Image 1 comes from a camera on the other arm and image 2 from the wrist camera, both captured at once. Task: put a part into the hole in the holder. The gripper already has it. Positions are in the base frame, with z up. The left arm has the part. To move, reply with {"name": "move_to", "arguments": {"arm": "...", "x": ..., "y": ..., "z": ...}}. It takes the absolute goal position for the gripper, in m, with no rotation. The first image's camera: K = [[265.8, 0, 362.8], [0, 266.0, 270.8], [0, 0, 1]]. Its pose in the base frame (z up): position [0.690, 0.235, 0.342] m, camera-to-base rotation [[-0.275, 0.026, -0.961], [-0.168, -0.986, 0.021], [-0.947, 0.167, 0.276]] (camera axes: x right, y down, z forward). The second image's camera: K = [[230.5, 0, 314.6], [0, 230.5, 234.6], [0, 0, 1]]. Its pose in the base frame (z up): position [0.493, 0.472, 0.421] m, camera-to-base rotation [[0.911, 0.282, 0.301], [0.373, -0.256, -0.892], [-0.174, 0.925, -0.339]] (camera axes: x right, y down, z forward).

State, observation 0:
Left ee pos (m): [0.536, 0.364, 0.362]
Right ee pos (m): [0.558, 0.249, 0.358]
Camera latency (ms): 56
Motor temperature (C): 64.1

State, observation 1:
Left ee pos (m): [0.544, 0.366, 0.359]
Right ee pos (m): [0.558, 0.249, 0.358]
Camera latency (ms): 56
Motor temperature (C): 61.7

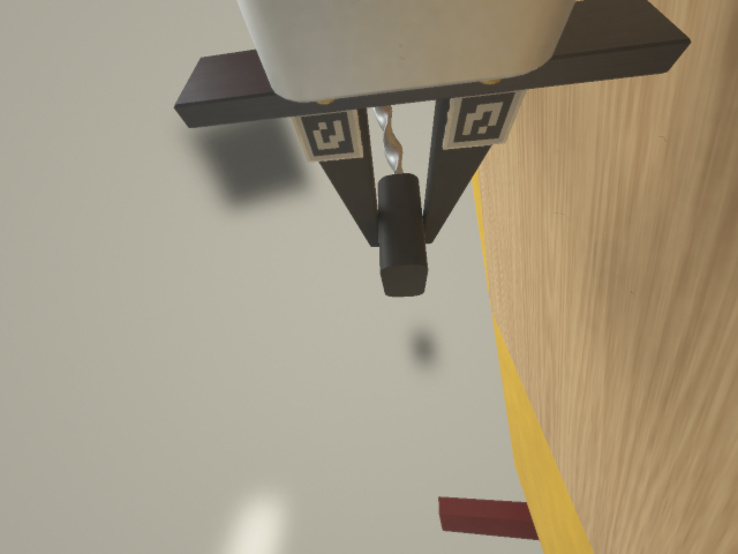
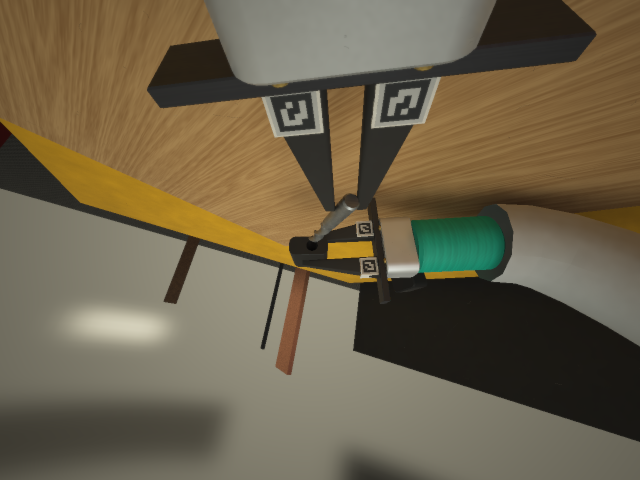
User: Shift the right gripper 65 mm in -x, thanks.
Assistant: {"name": "move_to", "arguments": {"arm": "right", "x": 0.493, "y": 0.249, "z": 0.358}}
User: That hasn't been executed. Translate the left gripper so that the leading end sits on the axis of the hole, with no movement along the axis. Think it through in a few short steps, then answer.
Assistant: Now at [0.544, 0.366, 0.359]
Move by [-0.001, 0.000, 0.001]
x: 0.544 - 0.001 = 0.543
y: 0.366 + 0.000 = 0.366
z: 0.359 + 0.001 = 0.360
Answer: {"name": "move_to", "arguments": {"arm": "left", "x": 0.543, "y": 0.366, "z": 0.360}}
